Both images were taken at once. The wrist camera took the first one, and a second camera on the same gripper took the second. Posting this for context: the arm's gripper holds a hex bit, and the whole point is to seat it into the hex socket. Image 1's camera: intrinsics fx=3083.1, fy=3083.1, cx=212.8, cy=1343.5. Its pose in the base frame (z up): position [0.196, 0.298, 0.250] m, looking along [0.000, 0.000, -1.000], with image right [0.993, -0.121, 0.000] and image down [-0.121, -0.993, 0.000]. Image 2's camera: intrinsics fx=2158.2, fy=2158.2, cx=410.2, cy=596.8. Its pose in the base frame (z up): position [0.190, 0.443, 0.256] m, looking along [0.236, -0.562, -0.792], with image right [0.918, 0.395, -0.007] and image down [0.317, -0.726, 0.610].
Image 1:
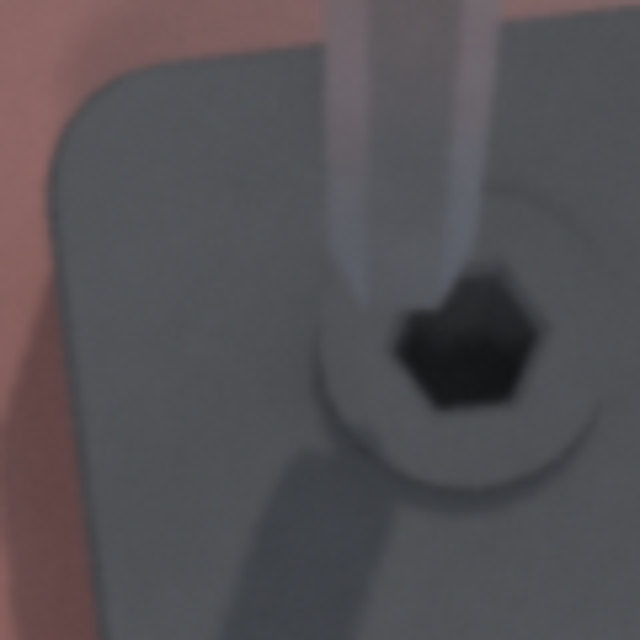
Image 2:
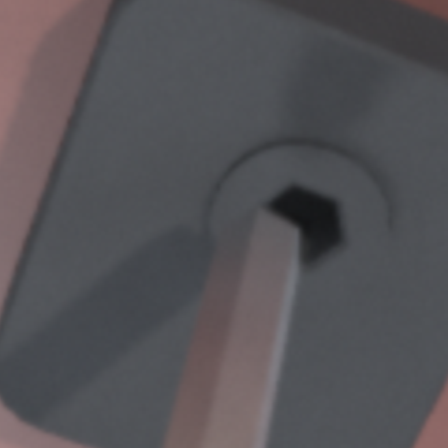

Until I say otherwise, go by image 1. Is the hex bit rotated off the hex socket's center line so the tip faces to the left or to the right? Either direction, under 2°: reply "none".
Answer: Right

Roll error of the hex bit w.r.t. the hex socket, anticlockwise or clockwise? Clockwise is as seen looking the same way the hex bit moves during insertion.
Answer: Clockwise

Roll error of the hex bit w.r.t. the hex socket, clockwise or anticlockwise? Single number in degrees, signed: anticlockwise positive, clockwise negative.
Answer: -7

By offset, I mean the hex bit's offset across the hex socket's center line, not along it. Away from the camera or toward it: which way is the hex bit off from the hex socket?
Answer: away

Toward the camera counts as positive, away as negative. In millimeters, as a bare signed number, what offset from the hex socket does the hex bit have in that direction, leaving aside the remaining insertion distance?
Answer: -0.7

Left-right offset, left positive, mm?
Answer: 4.5 mm

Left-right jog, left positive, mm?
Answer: -4.5 mm
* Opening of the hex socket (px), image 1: [467, 339]
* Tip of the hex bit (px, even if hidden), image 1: [401, 249]
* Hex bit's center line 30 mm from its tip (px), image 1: [412, 8]
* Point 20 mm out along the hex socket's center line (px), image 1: [500, 207]
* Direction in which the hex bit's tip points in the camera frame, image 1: [0.05, -0.01, 1.00]
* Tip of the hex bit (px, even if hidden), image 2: [260, 244]
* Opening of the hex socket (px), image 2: [300, 228]
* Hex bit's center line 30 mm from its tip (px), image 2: [219, 427]
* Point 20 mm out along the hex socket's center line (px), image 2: [289, 340]
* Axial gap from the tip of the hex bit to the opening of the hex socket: 9.6 mm
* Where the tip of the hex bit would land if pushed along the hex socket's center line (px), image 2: [267, 193]
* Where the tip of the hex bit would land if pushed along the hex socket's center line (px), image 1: [390, 310]

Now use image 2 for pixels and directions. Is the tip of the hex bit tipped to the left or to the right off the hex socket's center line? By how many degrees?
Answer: Right, 3°

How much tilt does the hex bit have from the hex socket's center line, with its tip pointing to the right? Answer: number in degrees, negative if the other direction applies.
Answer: 3
